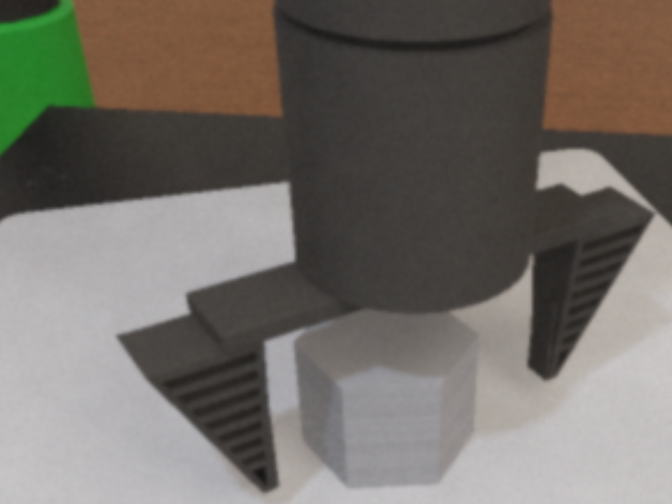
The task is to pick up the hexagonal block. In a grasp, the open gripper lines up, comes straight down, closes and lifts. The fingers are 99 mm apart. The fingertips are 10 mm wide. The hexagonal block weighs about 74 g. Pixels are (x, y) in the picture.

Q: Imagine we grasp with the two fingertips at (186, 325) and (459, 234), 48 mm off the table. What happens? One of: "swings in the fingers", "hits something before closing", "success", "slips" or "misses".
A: misses
